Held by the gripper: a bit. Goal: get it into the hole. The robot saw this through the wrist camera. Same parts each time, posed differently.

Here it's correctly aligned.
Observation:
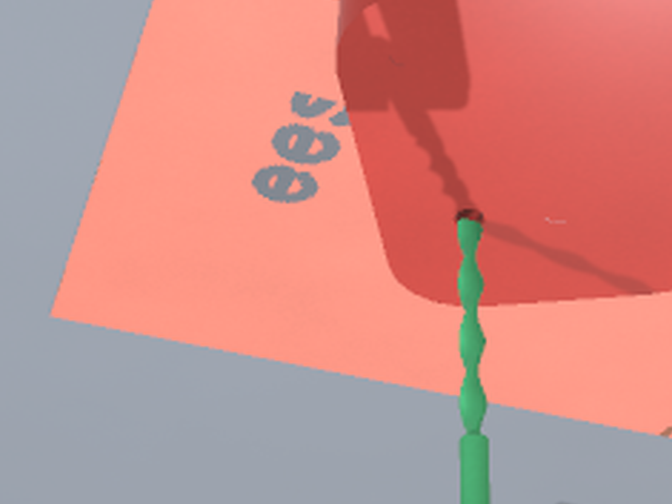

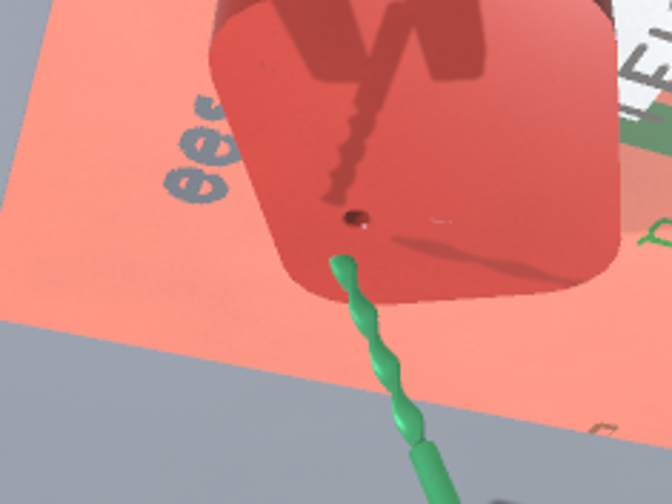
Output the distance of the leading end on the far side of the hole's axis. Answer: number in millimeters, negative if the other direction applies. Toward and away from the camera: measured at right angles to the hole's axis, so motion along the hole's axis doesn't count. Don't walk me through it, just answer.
-0.1
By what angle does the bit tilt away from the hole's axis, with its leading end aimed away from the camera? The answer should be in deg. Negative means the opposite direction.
7.5
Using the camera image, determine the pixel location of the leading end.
(341, 258)
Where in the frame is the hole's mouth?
(357, 219)
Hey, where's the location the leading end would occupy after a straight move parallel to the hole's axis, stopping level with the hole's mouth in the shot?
(343, 218)

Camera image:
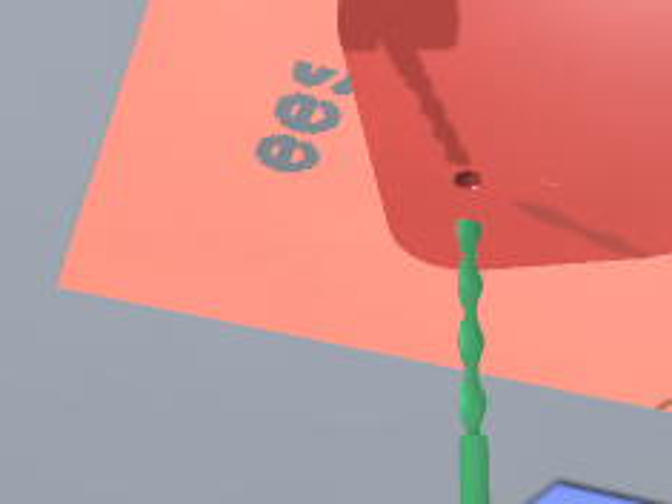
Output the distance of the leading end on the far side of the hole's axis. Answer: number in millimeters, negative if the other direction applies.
-0.1
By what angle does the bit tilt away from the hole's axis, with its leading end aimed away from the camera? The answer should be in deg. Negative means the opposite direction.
-0.1
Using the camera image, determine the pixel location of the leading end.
(468, 223)
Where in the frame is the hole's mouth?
(468, 180)
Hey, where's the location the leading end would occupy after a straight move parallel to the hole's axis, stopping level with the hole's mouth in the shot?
(468, 180)

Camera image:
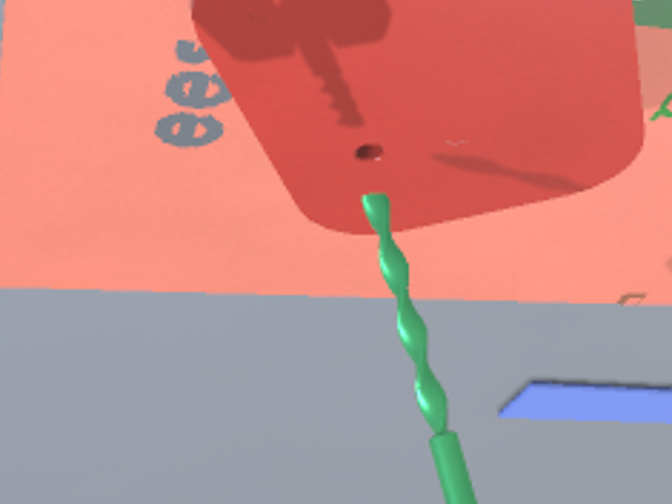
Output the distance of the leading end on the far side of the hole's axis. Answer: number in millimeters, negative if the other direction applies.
-2.7
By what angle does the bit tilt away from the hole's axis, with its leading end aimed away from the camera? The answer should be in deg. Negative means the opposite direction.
-7.5
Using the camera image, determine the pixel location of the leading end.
(374, 195)
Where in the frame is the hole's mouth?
(369, 153)
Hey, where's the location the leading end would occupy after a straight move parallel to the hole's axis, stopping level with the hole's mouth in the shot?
(367, 141)

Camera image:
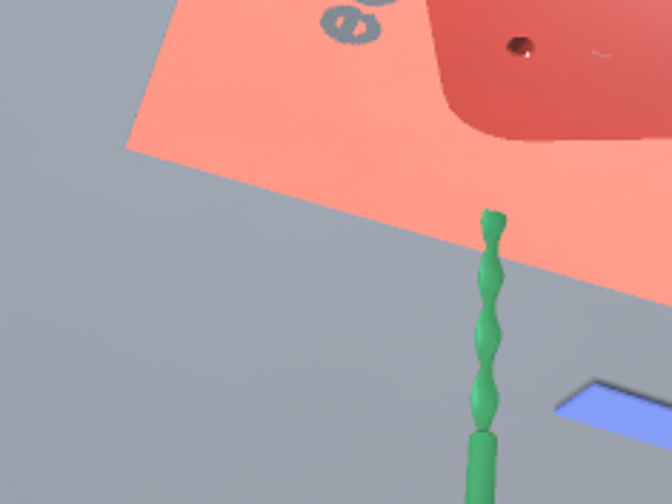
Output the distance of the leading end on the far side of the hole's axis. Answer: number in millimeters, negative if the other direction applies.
3.0
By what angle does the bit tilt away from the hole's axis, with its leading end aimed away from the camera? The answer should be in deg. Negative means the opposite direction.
-1.0
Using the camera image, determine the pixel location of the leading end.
(494, 213)
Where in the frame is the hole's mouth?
(521, 47)
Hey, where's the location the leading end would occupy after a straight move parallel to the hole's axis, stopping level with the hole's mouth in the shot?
(503, 61)
